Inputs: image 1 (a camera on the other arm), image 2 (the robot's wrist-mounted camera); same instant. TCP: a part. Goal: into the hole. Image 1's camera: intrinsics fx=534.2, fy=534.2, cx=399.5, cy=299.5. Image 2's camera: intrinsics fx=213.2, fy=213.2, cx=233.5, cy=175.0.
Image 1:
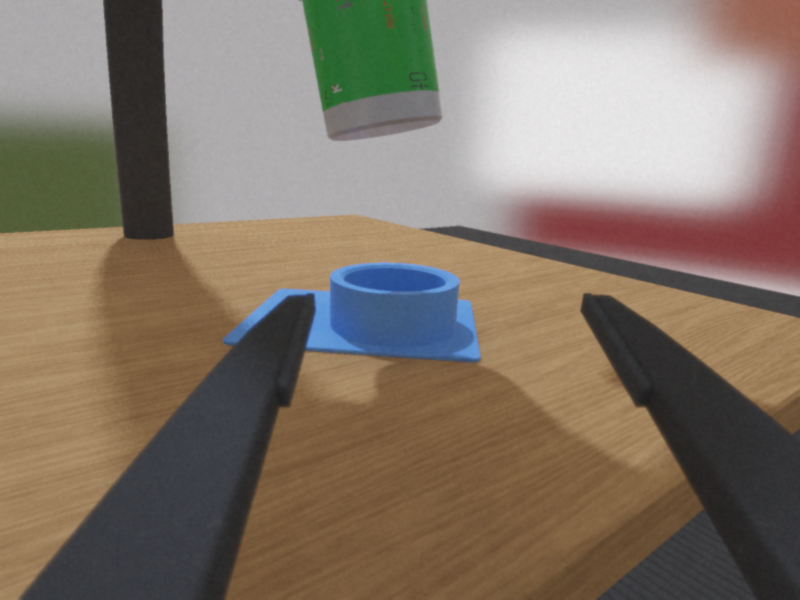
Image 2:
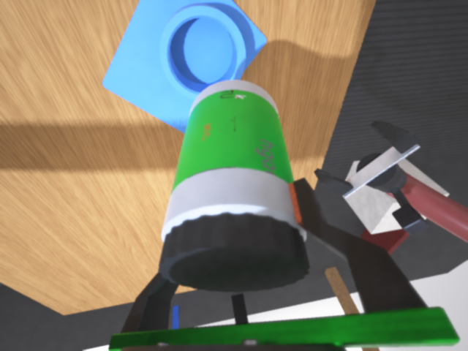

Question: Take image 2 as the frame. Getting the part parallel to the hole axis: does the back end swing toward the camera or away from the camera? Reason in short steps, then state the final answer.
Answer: If it were straight, the part would be seen about 30° from end-on
It's seen about 35° from end-on
Its back end leans 35 - 30 = 5° away from the camera, so its leading end points toward the camera
So: toward
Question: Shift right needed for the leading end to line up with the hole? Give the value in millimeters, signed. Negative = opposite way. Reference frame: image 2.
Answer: -8.0
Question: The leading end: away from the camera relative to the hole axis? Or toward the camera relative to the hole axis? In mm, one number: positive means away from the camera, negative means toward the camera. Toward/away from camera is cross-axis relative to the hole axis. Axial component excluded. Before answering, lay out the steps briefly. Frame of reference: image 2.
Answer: Image 2: leading end at (234, 121), hole at (204, 59)
Image 1: leading end at (385, 131), hole at (395, 276)
Let g be the gap along the axis, d the offset away from image 2's camera, and s the offset to the right in image 2
s ≈ 8.0 mm
In image 2 it looks 43.9 mm out along the axis: 0.24 g + 0.97 d - 0.07 s = 43.9
In image 1 it looks 80.7 mm out along the axis: 0.97 g - 0.19 d - 0.15 s = 80.7
Solving: g = 89.1 mm, d = 23.8 mm
So: 23.8
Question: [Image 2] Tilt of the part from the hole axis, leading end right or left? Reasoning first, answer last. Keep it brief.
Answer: Leading end at (234, 121)
50 mm back along its center line: (234, 171)
If it were straight, that would be at (248, 162)
The difference has a component of 16.9 px left
At about 1.7 px/mm, that's 16.9 / 1.7 = 9.9 mm
Its back end leans asin(9.9 / 50) = 11° that way, so its leading end points right
So: right
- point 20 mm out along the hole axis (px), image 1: (396, 246)
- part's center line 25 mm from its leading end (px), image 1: (378, 84)
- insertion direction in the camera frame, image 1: [-0.04, 0.96, 0.28]
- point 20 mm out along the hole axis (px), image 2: (205, 65)
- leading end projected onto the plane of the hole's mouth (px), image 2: (219, 81)
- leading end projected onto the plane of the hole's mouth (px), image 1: (380, 285)
